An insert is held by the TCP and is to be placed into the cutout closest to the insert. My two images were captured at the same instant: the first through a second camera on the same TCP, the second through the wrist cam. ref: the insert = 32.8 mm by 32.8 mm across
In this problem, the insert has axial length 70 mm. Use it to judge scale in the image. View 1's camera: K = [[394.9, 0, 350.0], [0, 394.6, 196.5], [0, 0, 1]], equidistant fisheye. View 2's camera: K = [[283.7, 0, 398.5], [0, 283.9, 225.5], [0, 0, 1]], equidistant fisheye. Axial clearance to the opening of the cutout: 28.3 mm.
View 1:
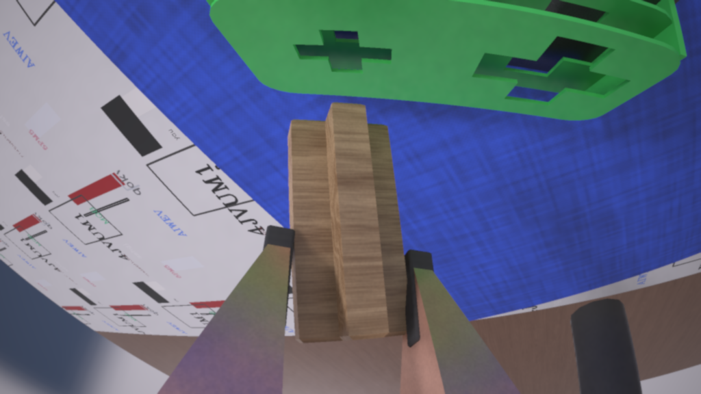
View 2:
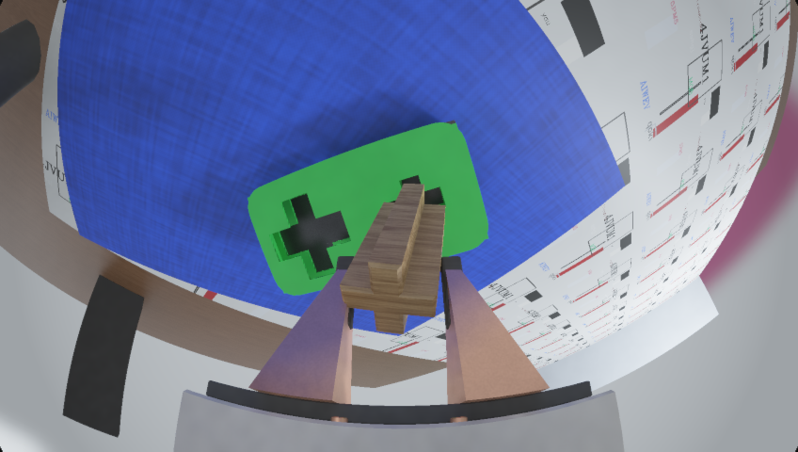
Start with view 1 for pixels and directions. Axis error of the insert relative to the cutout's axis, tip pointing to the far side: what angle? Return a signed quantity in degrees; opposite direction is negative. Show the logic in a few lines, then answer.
If it were straight, the insert would be seen about 75° from end-on
It's seen about 60° from end-on
Its back end leans 75 - 60 = 15° to the near side, so its tip points to the far side
Final answer: 15

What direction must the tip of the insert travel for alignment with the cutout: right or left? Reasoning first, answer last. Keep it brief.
Tip at (337, 127), cutout at (343, 53)
Gap along the axis ≈ 28.3 mm
Pushed straight in, it lands at (345, 53)
Its miss has a component of 2.3 px right
Scale that way ≈ 2.76 px/mm
Offset = 2.3 / 2.76 = 0.8 mm
Final answer: left

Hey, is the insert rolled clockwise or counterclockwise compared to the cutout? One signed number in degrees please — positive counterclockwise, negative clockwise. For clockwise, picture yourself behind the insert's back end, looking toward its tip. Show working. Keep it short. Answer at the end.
Across its tip, its midline runs from (293, 125) to (379, 130)
Matched to the cutout, that would run from (293, 132) to (381, 123)
So it's rolled about 18° clockwise
Final answer: -18

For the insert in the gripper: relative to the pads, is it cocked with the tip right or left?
left

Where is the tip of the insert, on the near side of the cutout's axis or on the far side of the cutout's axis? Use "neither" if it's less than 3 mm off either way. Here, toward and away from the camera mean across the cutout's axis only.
neither

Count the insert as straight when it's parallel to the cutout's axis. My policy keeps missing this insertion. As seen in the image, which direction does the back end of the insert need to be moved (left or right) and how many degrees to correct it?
Left, 9 degrees
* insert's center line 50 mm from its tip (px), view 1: (348, 273)
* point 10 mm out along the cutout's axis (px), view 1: (340, 78)
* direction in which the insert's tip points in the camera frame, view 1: [-0.08, -0.93, 0.35]
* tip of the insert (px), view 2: (414, 211)
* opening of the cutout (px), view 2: (416, 204)
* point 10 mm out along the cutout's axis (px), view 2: (416, 206)
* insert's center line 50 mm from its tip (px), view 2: (397, 268)
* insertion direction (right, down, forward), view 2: [0.08, -0.21, 0.97]
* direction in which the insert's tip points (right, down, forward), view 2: [0.18, -0.49, 0.86]
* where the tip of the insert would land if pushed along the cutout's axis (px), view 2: (415, 204)

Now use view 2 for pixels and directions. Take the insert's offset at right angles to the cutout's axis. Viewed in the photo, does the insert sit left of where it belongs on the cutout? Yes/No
Yes

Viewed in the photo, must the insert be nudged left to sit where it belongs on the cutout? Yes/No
No
